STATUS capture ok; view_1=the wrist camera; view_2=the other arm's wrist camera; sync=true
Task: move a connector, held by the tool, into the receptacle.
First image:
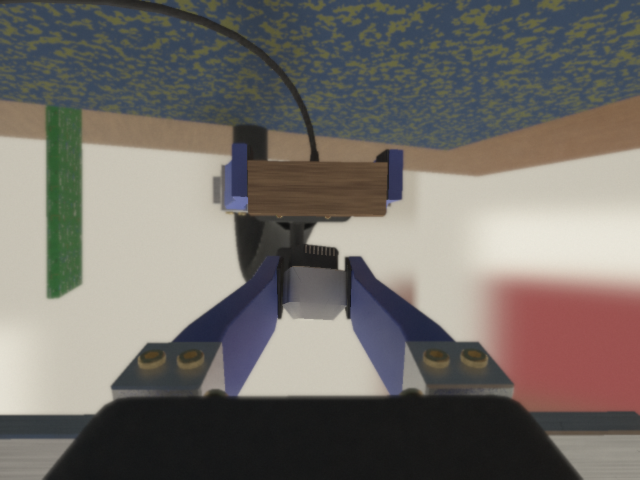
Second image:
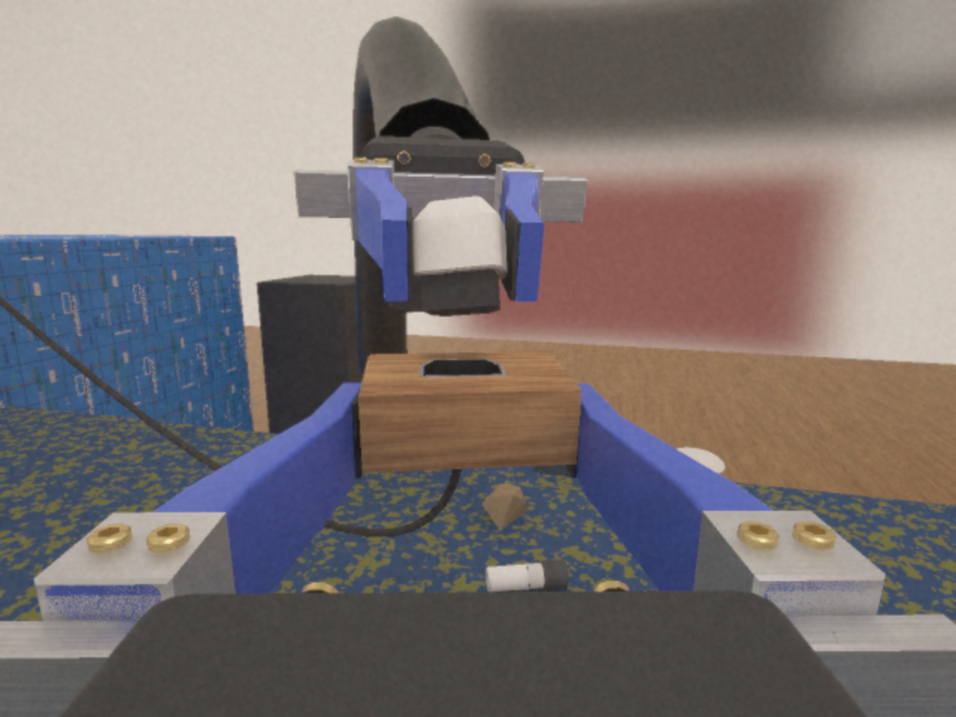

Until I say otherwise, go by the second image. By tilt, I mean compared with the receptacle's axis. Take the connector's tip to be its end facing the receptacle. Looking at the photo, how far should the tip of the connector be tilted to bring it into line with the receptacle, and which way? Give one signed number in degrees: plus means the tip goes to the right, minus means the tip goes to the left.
-3°

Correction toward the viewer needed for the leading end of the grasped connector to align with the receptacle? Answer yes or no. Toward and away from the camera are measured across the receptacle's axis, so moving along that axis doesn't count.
Yes

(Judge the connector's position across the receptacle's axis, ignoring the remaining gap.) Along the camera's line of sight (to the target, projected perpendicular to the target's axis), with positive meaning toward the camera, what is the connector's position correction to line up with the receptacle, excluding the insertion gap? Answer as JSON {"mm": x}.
{"mm": 5.3}

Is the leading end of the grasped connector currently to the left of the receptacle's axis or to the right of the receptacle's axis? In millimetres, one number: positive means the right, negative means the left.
0.6

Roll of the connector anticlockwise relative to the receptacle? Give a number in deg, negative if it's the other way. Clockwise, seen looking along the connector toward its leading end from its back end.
-16

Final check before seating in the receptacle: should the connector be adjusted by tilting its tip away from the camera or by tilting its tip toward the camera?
It should be adjusted by tilting its tip 21° away from the camera.

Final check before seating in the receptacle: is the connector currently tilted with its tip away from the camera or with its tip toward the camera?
It is tilted with its tip 21° toward the camera.
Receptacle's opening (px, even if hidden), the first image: (313, 215)
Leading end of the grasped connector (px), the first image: (315, 248)
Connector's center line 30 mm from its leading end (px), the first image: (313, 318)
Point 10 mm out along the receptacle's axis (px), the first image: (313, 237)
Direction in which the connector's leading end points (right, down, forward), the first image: [0.03, -0.96, 0.27]
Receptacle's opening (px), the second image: (461, 367)
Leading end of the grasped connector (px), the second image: (463, 312)
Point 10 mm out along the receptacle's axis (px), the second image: (461, 332)
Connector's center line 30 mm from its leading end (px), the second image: (458, 207)
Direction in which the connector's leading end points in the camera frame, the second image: [0.05, 1.00, -0.06]
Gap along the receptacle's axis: 14.6 mm
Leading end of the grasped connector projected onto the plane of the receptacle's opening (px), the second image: (463, 361)
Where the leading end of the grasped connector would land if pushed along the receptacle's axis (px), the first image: (316, 215)
